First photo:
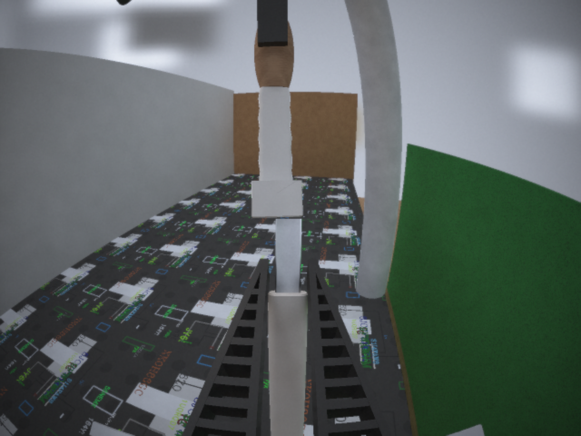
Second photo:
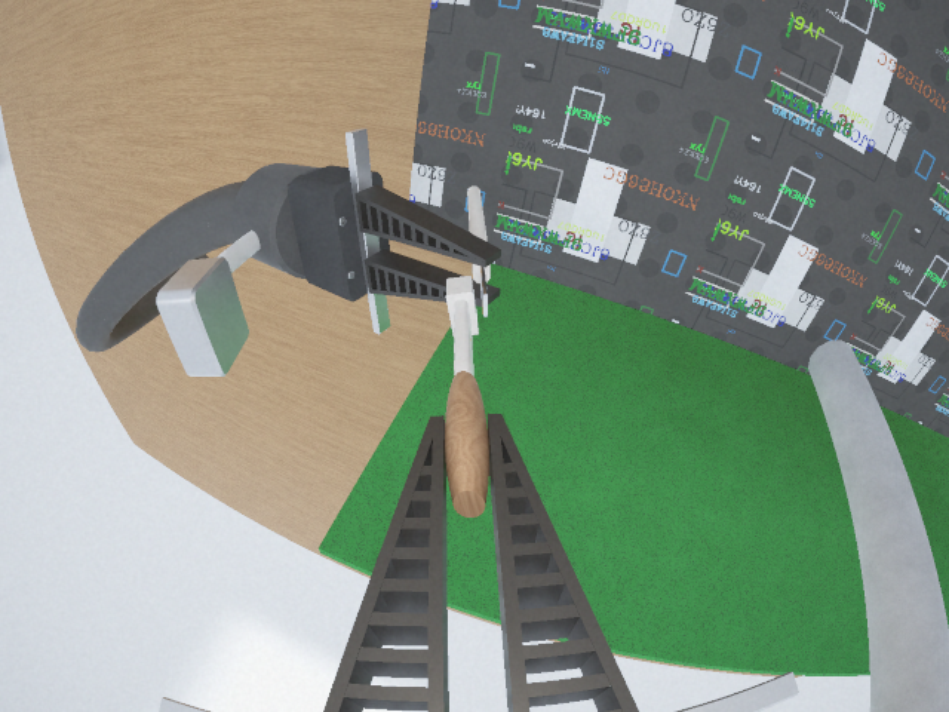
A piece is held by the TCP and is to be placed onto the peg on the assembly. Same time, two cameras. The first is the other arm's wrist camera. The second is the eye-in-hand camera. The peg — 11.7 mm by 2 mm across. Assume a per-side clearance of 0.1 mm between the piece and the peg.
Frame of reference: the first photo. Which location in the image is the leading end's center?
(276, 217)
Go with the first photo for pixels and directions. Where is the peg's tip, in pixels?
(288, 218)
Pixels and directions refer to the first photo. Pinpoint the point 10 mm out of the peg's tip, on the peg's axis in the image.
(289, 196)
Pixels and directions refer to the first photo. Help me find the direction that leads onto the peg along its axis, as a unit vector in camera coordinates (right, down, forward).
[-0.01, 1.00, -0.02]
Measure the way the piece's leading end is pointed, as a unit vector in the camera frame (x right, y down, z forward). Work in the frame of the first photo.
[0.03, 1.00, -0.02]
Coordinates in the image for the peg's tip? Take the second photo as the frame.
(485, 305)
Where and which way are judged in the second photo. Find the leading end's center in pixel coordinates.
(462, 297)
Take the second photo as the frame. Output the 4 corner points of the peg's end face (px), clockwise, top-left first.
(483, 294), (487, 294), (487, 316), (483, 316)
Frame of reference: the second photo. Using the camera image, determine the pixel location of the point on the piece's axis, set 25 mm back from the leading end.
(463, 330)
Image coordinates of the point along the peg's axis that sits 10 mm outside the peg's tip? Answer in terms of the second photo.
(486, 318)
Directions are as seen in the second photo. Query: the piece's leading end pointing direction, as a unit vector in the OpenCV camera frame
[-0.05, -0.60, 0.80]
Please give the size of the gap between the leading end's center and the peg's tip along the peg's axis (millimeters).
0.6
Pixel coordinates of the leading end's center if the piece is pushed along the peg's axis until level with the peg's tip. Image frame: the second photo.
(462, 296)
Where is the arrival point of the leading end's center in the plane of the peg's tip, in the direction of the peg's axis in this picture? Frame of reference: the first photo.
(276, 218)
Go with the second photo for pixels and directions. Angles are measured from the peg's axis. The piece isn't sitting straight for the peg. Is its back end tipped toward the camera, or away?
Toward
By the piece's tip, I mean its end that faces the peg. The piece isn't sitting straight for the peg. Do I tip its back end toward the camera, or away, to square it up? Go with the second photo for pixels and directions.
Away
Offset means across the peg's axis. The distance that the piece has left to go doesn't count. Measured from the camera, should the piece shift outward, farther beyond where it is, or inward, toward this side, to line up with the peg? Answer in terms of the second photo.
Outward
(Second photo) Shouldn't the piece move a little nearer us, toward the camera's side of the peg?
No
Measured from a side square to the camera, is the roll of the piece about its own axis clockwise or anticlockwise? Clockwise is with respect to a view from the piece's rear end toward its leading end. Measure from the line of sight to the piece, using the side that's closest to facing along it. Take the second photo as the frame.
Anticlockwise
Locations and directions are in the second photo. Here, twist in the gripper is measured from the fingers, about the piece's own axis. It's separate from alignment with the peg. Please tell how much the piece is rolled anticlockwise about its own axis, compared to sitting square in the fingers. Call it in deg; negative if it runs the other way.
7
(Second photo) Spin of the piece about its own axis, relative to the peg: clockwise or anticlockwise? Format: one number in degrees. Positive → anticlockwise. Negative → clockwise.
7
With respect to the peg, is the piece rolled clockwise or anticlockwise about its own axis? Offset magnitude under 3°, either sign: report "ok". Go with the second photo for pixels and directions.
Anticlockwise
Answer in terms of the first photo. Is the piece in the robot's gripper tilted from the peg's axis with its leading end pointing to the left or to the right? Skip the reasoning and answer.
Right
